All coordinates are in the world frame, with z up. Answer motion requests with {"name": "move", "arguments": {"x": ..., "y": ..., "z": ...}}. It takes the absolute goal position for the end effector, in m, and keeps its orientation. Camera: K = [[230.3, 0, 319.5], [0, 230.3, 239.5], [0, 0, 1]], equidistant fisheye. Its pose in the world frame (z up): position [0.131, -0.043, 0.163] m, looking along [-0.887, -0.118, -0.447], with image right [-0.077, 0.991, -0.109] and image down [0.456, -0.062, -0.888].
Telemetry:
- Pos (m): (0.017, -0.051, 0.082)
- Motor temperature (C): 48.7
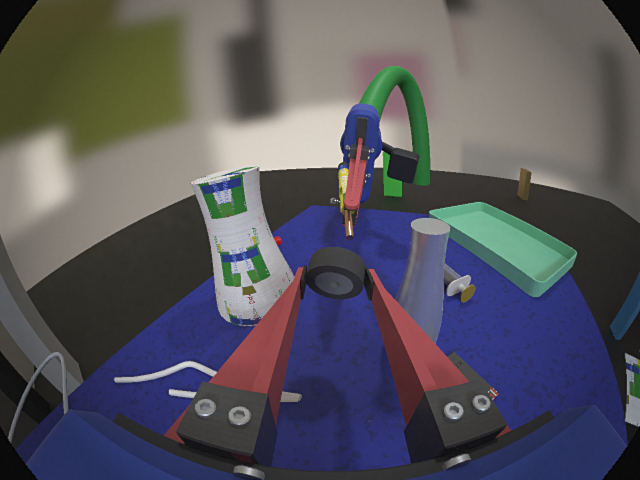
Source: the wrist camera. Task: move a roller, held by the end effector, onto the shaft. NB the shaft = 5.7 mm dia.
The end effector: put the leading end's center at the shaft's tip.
{"name": "move", "arguments": {"x": -0.017, "y": -0.042, "z": 0.083}}

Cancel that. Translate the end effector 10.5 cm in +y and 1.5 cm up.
{"name": "move", "arguments": {"x": 0.017, "y": 0.054, "z": 0.097}}
